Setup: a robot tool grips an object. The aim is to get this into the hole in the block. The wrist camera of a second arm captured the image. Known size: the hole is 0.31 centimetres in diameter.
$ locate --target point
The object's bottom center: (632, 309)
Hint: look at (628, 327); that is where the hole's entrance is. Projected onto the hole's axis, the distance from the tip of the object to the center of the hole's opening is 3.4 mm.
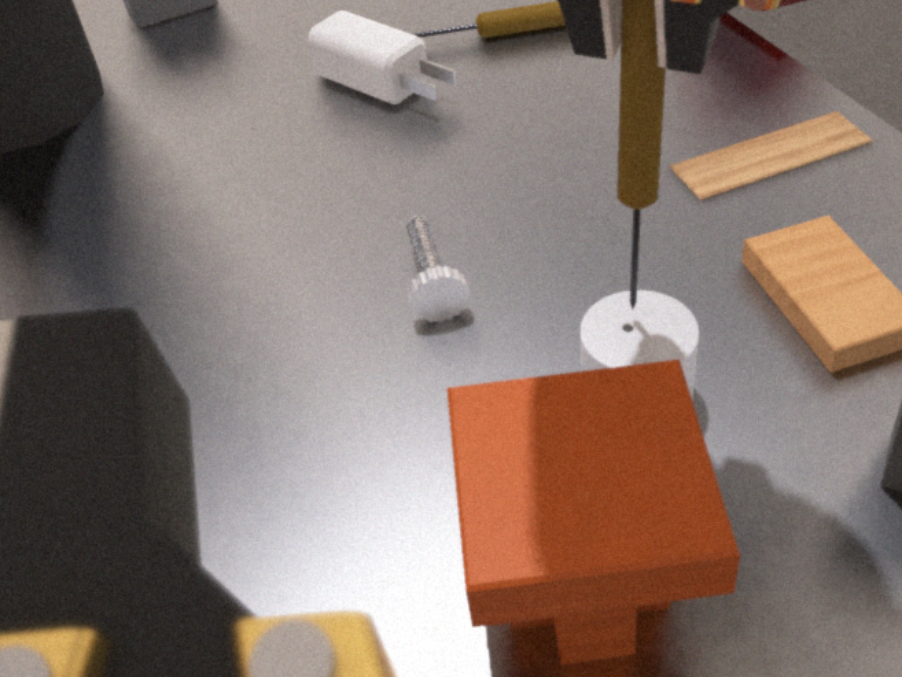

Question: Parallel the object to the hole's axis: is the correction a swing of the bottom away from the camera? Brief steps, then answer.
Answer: If it were straight, the object would be seen about 46° from end-on
It's seen about 48° from end-on
Its back end leans 48 - 46 = 2° away from the camera, so its bottom points toward the camera
Final answer: yes

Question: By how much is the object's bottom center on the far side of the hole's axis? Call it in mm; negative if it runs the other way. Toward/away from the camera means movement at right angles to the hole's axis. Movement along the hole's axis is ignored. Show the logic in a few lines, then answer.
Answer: Bottom at (632, 309), hole at (628, 327)
Gap along the axis ≈ 3.4 mm
Pushed straight in, it lands at (632, 318)
Its miss has a component of 9.1 px away from the camera
Scale that way ≈ 2.47 px/mm
Offset = 9.1 / 2.47 = 3.7 mm
Final answer: 3.7

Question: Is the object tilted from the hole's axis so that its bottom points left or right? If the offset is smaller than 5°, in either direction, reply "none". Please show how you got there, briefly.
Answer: Bottom at (632, 309)
50 mm back along its center line: (639, 159)
If it were straight, that would be at (636, 163)
The difference has a component of 2.3 px right
At about 4.06 px/mm, that's 2.3 / 4.06 = 0.6 mm
Its back end leans asin(0.6 / 50) = 1° that way, so its bottom points left
Final answer: none
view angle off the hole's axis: 45°
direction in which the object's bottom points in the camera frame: [0.04, 0.72, 0.69]
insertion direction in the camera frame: [0.05, 0.70, 0.72]
